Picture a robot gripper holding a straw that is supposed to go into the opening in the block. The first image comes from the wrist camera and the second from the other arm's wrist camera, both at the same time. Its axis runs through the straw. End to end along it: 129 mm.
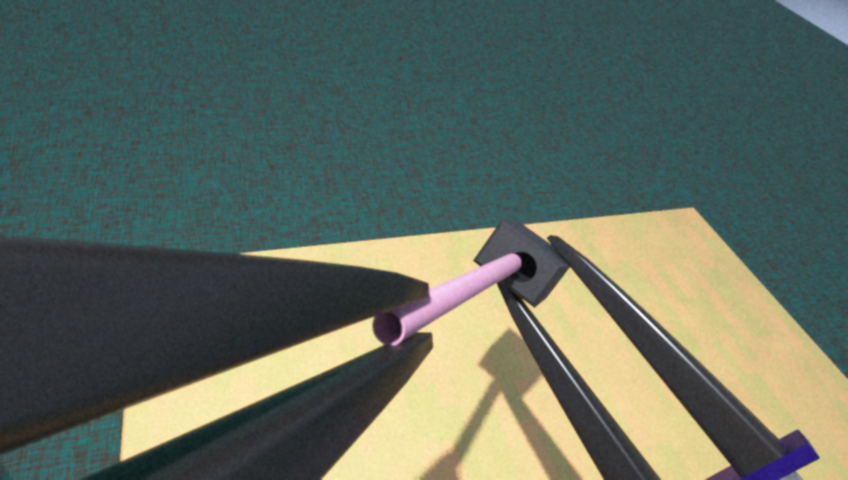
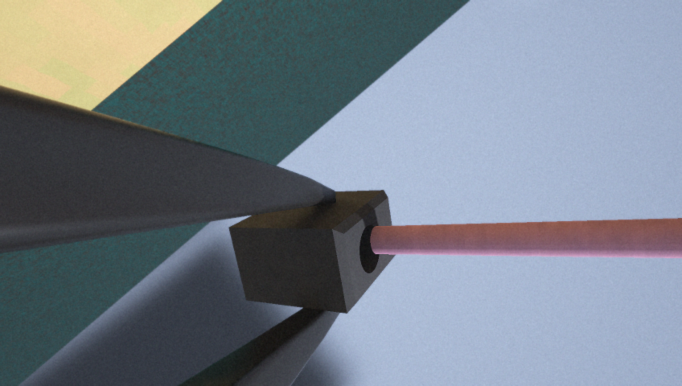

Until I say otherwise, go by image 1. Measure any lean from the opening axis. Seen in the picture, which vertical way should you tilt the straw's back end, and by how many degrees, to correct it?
Up, 3°
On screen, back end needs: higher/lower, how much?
Higher, 3°
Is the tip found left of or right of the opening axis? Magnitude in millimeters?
left, 4 mm
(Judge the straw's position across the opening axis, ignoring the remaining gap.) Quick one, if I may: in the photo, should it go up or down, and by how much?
Down, 2 mm
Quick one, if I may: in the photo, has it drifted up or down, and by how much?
Up, 2 mm
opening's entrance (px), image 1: (521, 267)
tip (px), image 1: (512, 262)
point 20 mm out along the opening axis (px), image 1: (512, 270)
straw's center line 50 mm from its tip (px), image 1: (482, 278)
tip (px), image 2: (376, 240)
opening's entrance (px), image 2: (370, 248)
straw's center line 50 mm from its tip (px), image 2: (559, 238)
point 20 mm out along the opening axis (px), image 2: (435, 251)
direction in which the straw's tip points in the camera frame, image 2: [-0.86, 0.07, 0.51]
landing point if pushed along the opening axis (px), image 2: (375, 240)
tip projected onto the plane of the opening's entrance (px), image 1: (512, 262)
